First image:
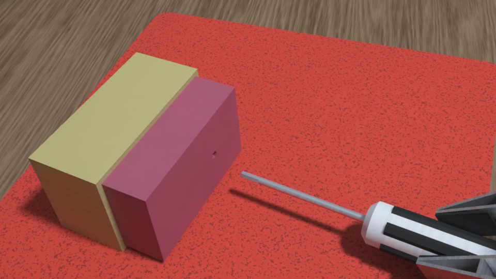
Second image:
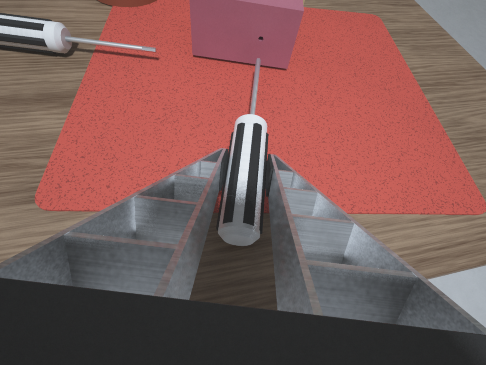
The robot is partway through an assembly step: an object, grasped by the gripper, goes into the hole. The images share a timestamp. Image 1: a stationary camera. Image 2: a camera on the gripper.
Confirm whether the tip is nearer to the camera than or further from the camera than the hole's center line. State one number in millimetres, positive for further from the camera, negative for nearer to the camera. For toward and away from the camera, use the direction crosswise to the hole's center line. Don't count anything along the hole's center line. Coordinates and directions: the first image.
6
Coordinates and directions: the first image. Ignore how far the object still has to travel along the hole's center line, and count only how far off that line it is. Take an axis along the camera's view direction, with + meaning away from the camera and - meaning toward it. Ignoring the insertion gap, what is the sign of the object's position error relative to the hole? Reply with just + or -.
+
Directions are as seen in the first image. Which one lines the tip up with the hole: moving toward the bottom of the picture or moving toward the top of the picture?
Up
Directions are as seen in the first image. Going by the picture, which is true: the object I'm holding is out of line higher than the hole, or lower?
lower
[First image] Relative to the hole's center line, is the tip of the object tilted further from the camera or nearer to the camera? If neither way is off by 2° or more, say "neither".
neither
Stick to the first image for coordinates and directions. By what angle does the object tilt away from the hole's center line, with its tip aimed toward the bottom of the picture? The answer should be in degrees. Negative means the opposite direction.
-1.2
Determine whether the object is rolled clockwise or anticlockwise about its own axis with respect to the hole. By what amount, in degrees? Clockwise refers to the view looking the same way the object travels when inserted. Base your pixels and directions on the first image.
Can't tell exactly from this view: probably between 26.0° clockwise and 24.0° anticlockwise. I'd look again from closer, or from another side.
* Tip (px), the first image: (242, 173)
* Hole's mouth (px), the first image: (214, 154)
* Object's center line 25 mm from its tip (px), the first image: (287, 190)
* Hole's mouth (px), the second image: (260, 38)
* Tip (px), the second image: (258, 59)
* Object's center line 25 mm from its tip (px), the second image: (256, 81)
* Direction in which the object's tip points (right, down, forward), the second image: [0.10, -0.85, 0.53]
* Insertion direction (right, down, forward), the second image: [0.07, -0.85, 0.52]
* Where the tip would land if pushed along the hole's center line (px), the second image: (259, 48)
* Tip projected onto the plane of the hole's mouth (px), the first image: (216, 165)
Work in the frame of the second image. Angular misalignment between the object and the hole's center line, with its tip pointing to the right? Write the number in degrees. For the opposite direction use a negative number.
1.4
